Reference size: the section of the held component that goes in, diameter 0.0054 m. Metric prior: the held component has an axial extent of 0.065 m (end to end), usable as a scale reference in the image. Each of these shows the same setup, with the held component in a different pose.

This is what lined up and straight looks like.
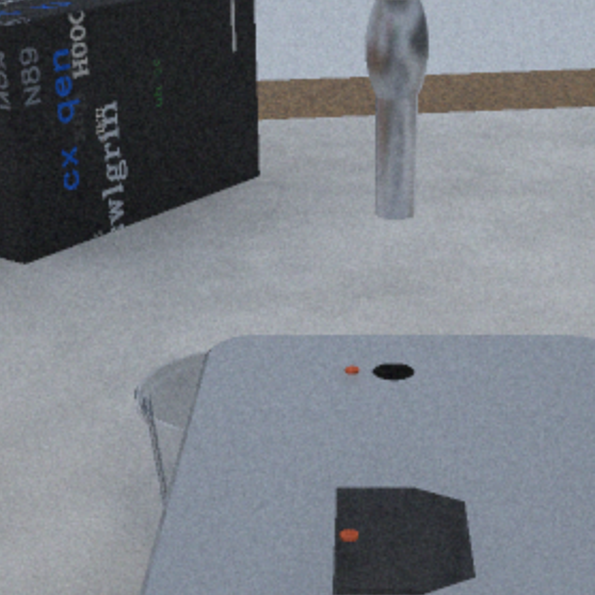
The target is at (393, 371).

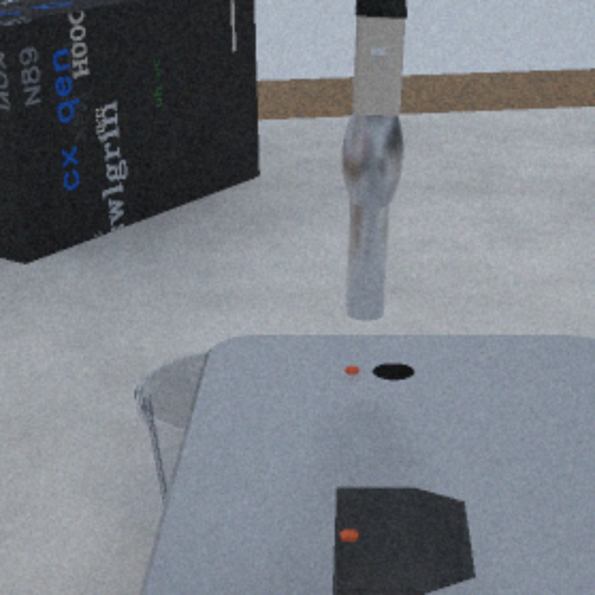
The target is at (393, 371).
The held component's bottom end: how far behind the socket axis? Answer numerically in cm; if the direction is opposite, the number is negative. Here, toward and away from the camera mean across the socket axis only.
-0.07

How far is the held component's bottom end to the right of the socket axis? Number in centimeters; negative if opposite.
-0.41
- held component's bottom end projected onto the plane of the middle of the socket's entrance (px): (364, 373)

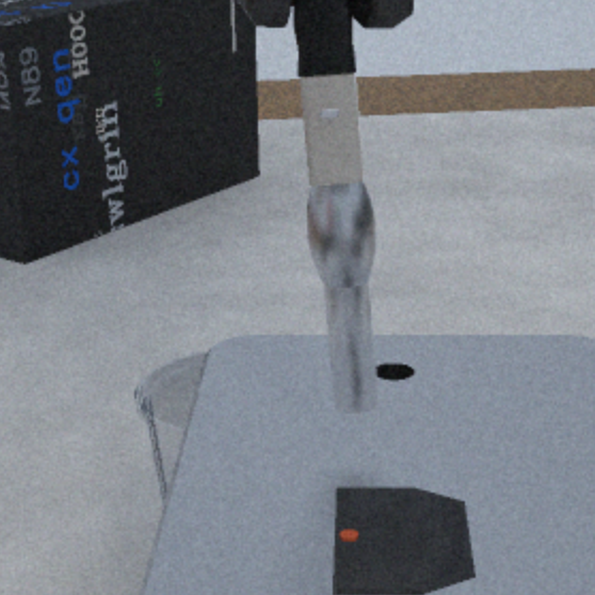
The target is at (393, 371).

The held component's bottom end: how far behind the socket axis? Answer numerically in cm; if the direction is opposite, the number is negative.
-2.38

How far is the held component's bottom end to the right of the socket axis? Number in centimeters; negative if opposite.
-0.48
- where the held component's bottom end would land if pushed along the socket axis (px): (356, 449)

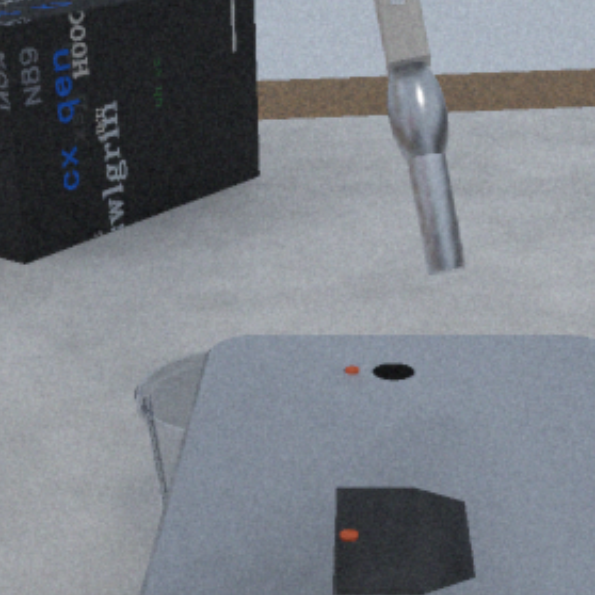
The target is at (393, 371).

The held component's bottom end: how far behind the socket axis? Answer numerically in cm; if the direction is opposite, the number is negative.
0.24

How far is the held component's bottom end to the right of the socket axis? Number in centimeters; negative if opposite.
0.71
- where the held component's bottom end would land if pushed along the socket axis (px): (444, 365)
